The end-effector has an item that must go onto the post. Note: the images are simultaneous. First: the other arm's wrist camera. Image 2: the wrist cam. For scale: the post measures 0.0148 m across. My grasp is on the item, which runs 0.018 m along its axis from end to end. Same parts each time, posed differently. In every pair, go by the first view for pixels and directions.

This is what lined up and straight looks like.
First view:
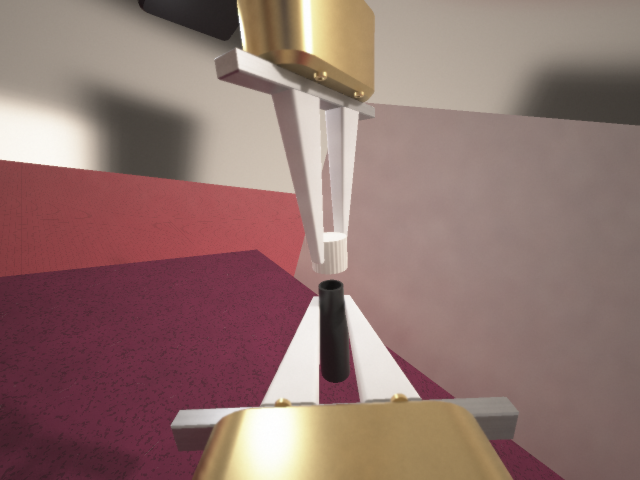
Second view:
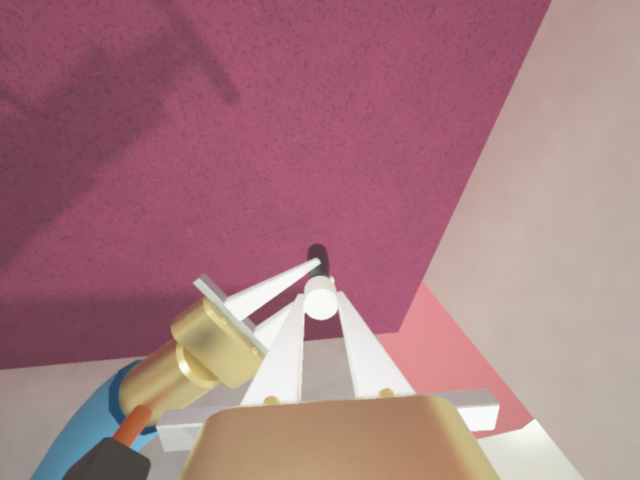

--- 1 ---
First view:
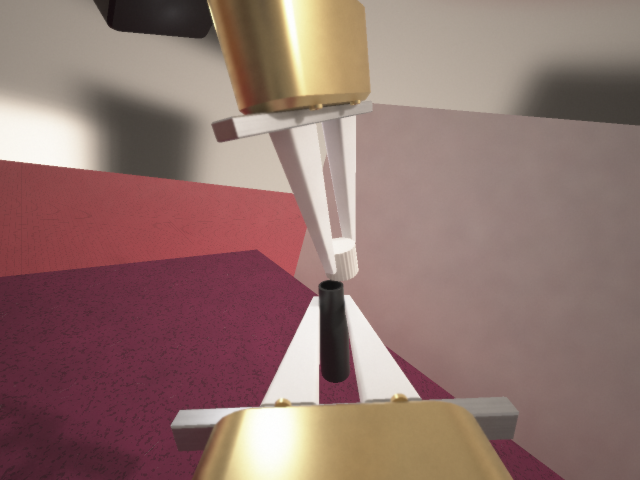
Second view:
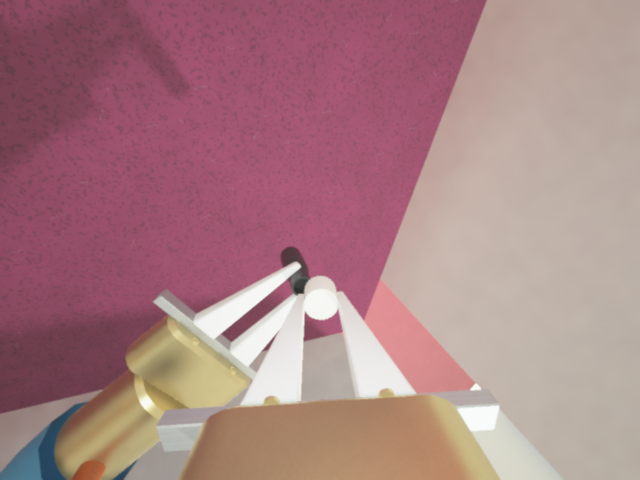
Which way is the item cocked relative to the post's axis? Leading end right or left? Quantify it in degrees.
6° right

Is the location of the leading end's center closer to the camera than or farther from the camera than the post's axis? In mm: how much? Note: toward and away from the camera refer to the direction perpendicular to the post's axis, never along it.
8.4 mm farther

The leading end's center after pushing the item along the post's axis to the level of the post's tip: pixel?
(342, 278)

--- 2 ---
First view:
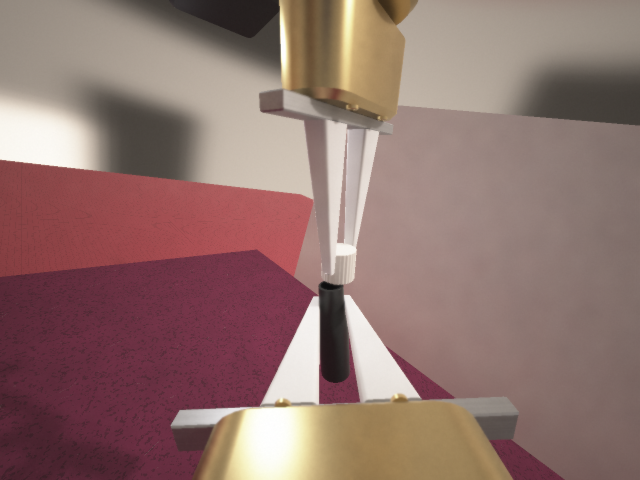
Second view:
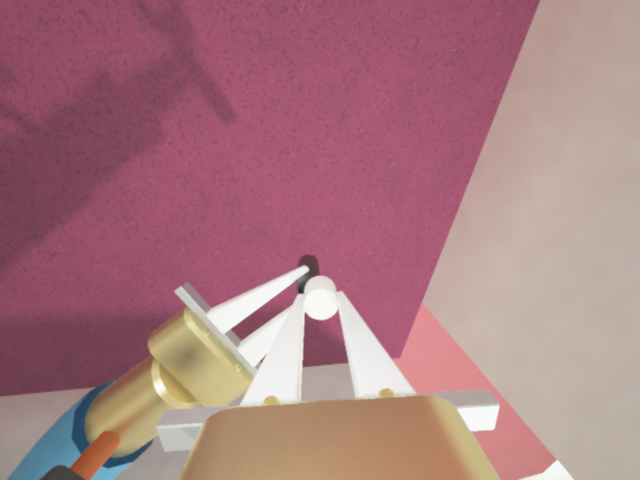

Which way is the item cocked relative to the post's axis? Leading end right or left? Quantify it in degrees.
5° left

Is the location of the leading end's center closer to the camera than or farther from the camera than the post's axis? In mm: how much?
7.3 mm farther

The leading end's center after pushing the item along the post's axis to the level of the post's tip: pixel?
(337, 279)

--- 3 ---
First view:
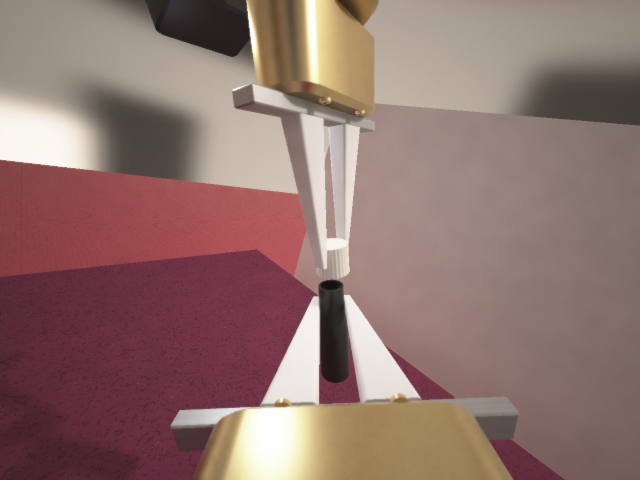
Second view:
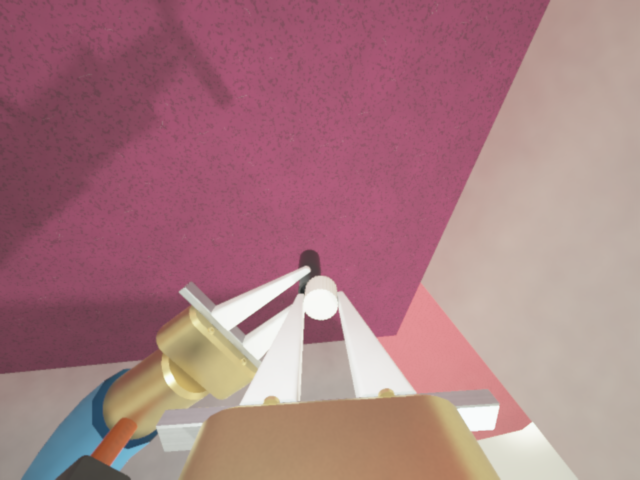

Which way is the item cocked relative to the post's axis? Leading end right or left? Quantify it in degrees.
1° right

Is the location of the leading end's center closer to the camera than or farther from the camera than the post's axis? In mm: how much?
8.6 mm farther

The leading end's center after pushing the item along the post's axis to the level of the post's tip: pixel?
(333, 278)

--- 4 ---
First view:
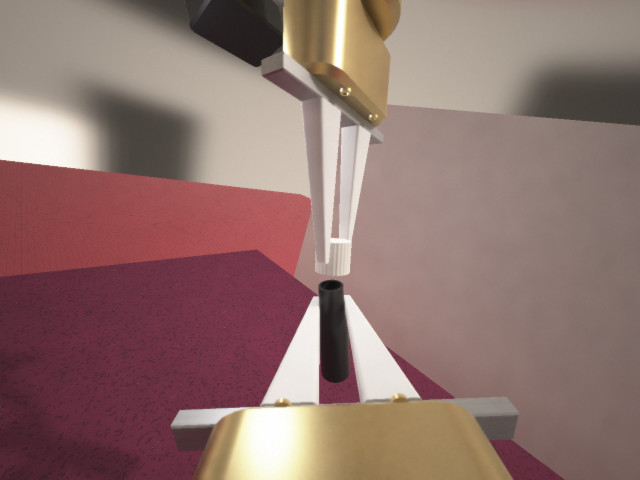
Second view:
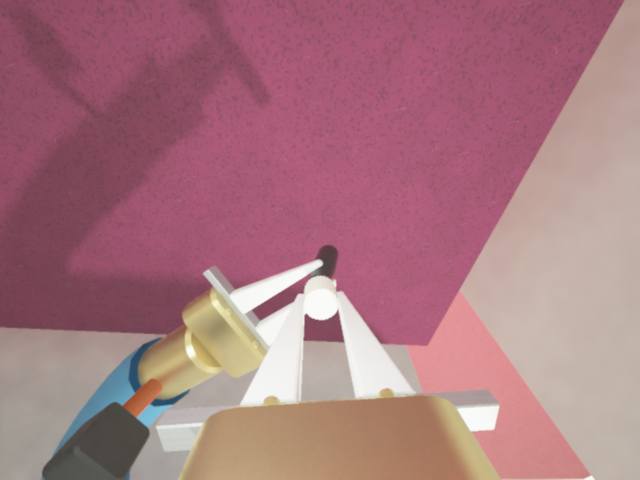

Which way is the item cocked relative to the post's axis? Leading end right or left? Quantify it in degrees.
6° left

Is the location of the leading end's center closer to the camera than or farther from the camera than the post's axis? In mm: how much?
2.0 mm farther

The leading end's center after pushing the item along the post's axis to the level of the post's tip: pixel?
(332, 283)
